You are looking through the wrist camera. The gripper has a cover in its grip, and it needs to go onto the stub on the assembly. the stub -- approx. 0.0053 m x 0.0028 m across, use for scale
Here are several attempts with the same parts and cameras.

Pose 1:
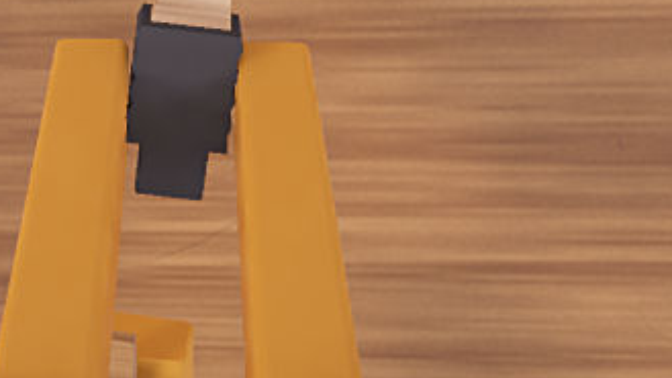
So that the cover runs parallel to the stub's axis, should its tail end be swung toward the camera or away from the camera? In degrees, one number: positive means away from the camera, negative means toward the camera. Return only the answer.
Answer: -4

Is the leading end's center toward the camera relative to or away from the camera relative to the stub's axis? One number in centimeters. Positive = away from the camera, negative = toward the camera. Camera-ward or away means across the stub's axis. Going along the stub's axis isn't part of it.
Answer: -0.07

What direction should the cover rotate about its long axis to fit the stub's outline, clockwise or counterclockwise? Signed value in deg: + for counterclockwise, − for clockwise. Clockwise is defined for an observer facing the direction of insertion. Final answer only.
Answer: -10

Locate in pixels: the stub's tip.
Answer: [117, 335]

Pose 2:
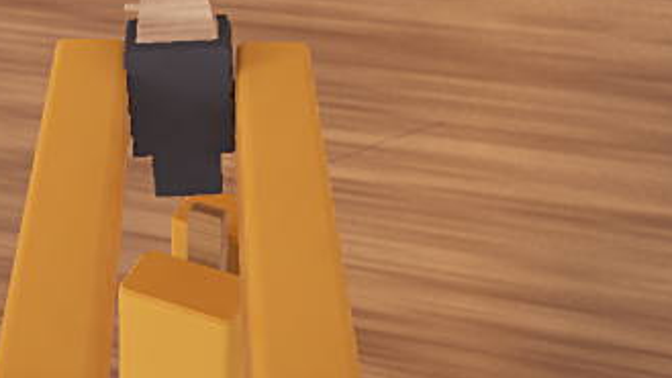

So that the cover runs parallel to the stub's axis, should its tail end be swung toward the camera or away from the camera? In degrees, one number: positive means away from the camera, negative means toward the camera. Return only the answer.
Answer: 6

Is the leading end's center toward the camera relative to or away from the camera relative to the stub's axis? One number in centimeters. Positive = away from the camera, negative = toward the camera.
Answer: 0.13

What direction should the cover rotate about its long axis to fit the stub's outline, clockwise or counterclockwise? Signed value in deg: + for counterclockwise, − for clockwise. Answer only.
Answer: -24

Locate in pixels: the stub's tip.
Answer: [207, 209]

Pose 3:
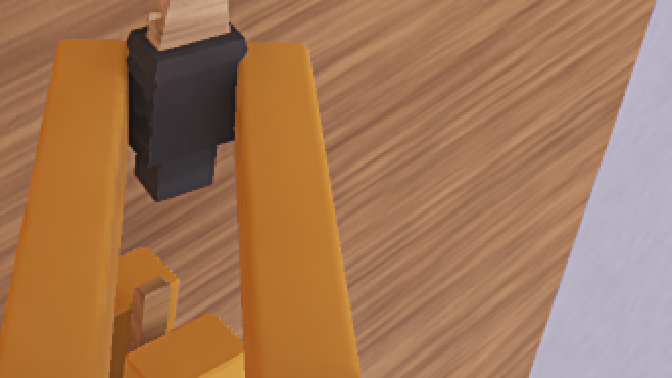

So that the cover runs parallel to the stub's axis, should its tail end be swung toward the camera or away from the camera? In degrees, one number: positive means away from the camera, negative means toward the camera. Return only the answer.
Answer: 2

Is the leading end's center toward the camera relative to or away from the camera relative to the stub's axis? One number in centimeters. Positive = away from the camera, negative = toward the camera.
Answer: -0.21

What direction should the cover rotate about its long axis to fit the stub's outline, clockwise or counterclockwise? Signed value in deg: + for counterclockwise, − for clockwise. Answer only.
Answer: 8

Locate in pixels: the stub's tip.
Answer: [153, 285]

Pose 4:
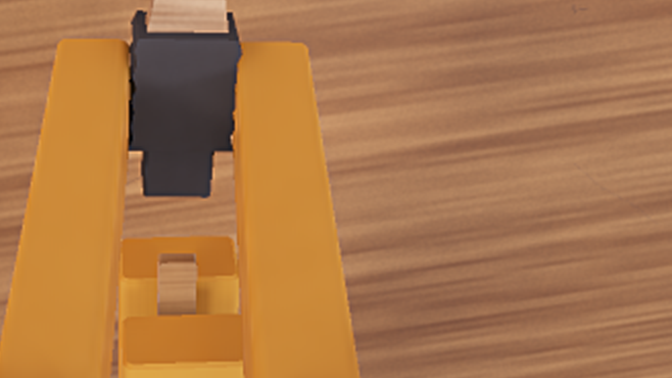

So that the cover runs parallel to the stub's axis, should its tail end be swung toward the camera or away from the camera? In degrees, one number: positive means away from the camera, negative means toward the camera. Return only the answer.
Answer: 0

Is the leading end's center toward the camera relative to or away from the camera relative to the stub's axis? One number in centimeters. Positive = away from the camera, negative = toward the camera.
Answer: 0.74

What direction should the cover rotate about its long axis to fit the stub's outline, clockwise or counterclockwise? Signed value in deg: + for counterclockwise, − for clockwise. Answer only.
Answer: -1

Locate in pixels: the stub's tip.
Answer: [177, 258]

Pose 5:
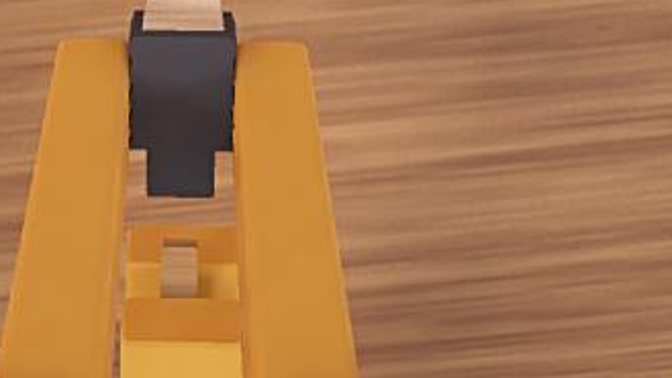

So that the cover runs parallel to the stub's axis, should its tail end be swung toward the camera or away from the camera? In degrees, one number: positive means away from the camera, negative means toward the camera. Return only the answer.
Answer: 0

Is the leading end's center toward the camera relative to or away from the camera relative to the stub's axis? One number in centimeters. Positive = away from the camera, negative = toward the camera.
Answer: 0.00

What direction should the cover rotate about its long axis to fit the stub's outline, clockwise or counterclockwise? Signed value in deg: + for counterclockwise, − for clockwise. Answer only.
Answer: 0

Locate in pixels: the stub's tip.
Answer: [179, 243]

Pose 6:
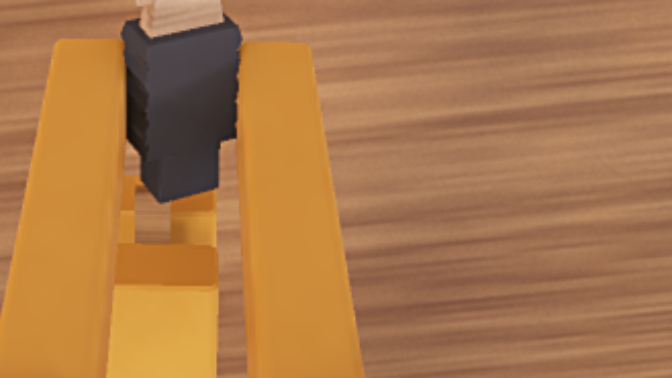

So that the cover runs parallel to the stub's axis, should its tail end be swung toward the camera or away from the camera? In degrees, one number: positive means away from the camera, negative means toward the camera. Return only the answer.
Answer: 0

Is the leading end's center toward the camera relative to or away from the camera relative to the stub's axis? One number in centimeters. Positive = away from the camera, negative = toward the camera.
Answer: -0.20

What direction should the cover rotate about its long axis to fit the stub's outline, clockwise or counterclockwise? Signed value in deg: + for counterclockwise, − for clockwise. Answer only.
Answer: -27

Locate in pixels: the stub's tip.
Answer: [153, 188]

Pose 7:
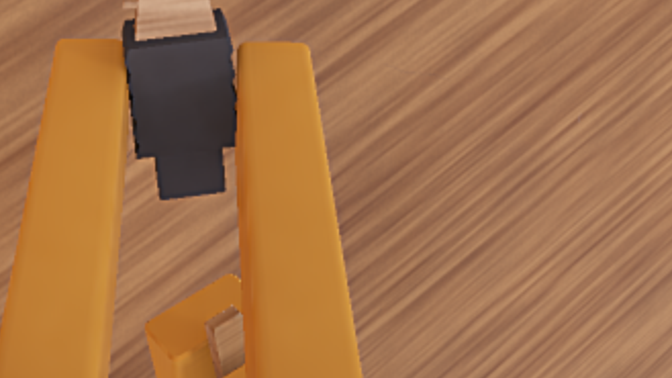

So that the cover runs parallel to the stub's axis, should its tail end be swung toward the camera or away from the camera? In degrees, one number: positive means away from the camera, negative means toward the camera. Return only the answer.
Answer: -2

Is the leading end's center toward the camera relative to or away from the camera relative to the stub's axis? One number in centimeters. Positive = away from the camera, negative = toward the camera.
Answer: 0.13

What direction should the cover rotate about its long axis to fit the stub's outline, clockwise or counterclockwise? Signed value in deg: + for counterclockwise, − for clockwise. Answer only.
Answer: 26

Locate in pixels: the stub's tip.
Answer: [223, 317]

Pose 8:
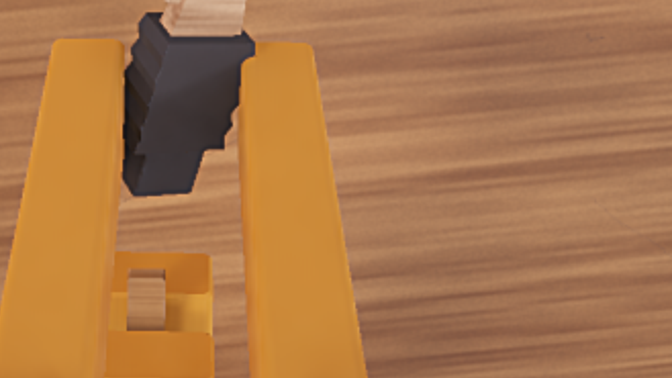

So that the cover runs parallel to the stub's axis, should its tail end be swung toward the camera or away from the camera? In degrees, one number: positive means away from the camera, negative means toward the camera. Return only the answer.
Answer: 0

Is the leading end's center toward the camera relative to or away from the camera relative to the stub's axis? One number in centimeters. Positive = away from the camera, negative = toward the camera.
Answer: 0.90

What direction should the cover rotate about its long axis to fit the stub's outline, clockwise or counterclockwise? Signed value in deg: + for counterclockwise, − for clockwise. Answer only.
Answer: -26

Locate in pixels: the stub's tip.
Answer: [146, 273]
